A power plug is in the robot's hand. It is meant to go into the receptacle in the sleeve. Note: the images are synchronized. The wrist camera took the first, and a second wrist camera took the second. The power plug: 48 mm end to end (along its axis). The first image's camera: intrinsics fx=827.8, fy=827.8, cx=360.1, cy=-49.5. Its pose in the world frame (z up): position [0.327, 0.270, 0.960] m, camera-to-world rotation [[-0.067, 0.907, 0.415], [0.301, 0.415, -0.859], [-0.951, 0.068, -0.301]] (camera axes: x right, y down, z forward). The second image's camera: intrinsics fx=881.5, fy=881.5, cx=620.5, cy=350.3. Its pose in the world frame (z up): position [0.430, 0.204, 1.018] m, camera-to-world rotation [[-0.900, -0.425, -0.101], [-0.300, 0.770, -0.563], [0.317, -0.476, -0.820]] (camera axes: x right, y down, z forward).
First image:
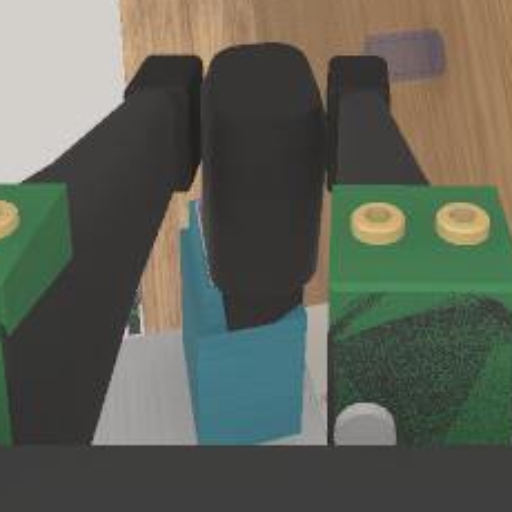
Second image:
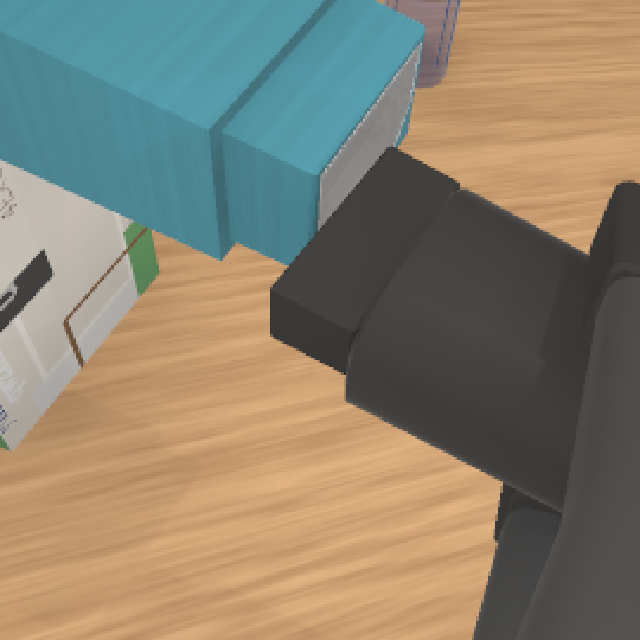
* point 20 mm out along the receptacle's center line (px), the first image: [240, 159]
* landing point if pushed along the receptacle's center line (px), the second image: [306, 242]
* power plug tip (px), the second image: [329, 252]
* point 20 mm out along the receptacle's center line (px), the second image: [524, 226]
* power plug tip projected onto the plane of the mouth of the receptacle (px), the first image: [256, 286]
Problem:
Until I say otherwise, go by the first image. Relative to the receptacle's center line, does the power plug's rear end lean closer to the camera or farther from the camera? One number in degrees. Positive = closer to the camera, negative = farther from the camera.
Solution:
+3
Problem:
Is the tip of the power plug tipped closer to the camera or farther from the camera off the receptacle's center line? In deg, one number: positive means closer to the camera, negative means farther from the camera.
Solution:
-3
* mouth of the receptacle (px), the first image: [240, 234]
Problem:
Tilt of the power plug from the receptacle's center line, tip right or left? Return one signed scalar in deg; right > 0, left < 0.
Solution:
-1
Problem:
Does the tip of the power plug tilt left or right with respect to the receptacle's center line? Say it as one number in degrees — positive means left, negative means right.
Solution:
+1
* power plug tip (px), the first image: [257, 276]
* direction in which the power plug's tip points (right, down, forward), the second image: [-0.88, -0.47, -0.07]
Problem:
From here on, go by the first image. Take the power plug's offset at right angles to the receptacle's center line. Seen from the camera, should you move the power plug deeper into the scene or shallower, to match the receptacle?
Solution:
Deeper
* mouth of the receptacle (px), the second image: [368, 151]
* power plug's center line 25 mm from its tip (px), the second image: [533, 360]
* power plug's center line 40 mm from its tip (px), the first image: [263, 115]
